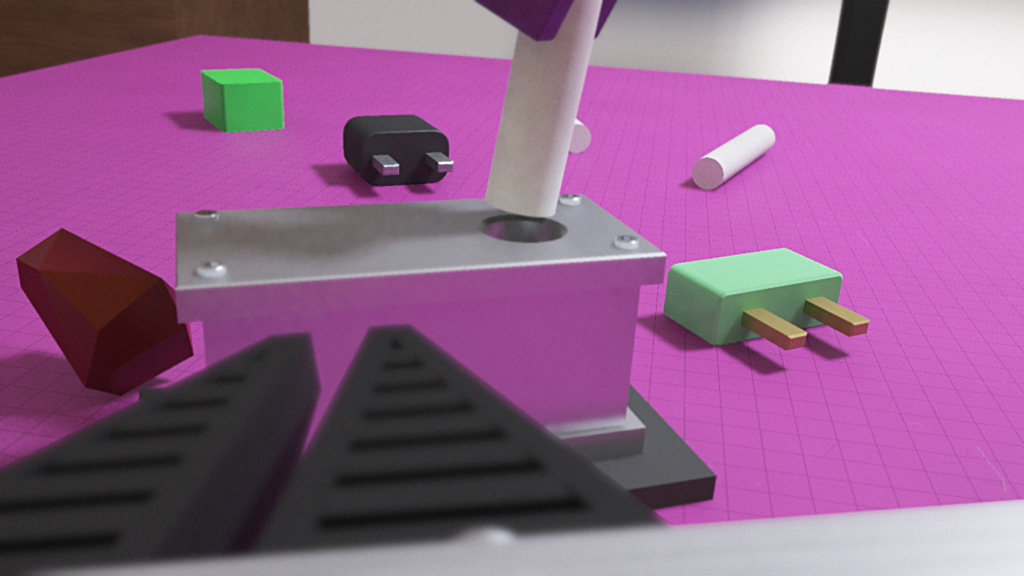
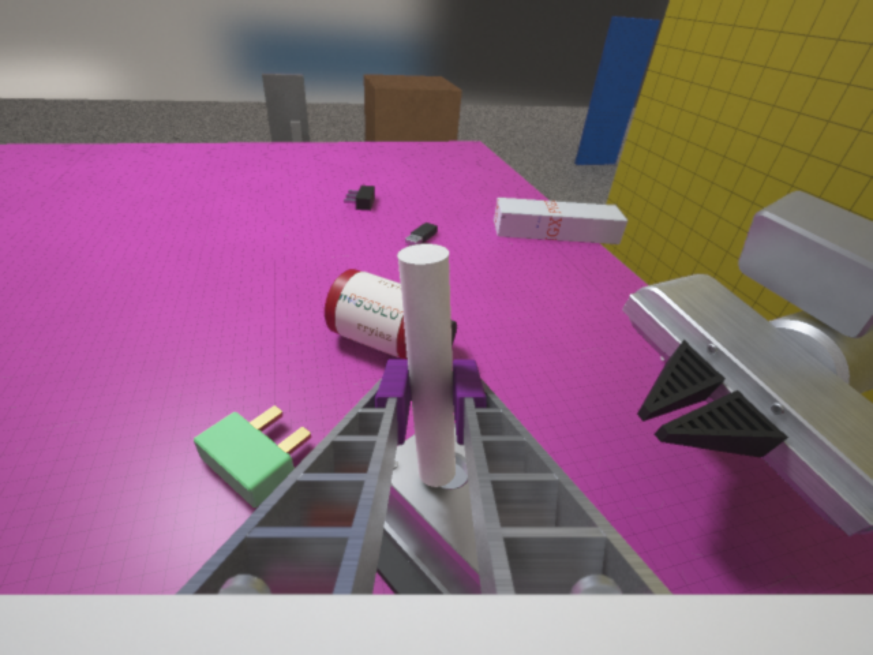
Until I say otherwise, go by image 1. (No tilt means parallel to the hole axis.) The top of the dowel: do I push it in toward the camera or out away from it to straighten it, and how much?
In toward the camera, 3 degrees
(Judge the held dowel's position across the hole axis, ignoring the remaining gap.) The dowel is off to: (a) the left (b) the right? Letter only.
a
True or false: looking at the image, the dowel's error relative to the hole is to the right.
False
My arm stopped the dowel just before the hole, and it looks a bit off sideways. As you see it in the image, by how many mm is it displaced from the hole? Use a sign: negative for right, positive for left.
+0.8 mm
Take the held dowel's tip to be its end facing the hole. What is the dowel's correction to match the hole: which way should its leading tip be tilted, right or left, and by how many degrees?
Right, 8 degrees
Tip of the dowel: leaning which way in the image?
Left
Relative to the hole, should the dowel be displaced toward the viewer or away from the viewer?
Toward the viewer
